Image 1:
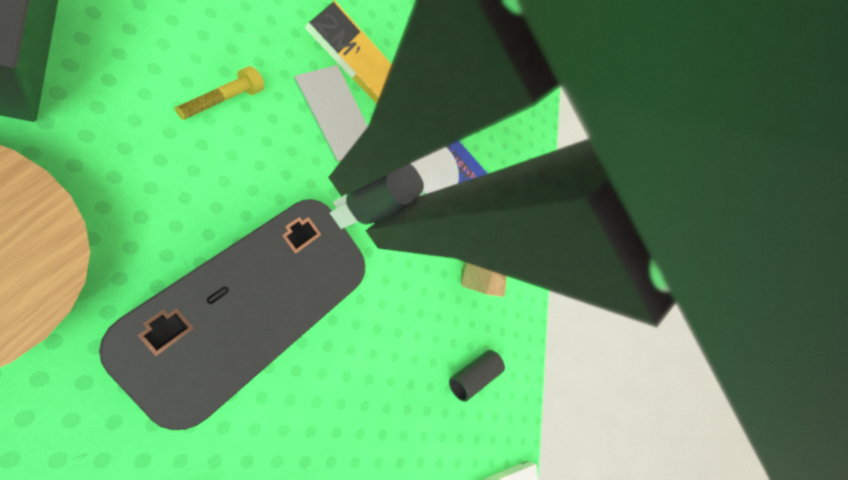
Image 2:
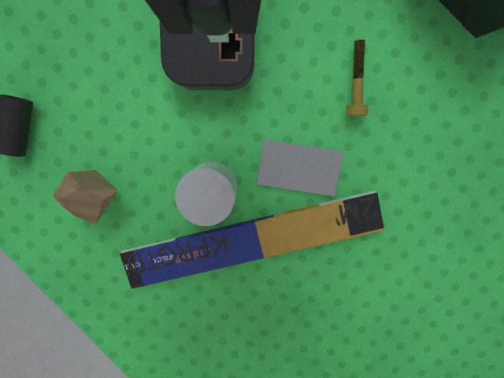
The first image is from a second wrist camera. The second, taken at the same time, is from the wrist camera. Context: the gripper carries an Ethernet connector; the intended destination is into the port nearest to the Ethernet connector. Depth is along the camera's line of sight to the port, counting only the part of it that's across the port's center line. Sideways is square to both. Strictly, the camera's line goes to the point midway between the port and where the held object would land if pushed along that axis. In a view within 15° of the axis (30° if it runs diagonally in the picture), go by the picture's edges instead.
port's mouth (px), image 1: (302, 235)
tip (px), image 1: (347, 212)
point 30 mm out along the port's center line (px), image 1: (330, 221)
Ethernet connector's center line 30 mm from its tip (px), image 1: (391, 190)
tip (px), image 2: (219, 25)
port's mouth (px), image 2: (228, 46)
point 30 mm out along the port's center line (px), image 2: (222, 28)
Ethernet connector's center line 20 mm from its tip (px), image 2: (212, 5)
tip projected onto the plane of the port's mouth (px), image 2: (228, 50)
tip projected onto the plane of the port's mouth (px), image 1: (305, 232)

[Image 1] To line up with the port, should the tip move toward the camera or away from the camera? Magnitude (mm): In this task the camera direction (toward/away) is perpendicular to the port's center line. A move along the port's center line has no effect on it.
toward, 1.9 mm

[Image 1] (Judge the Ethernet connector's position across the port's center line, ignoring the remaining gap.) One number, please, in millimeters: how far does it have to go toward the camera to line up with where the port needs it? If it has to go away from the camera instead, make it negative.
+1.9 mm

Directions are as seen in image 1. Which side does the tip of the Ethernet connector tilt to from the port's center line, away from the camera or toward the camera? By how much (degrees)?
0 deg

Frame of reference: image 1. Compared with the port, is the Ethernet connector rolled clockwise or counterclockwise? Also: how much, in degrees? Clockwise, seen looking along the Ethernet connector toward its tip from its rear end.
0 deg
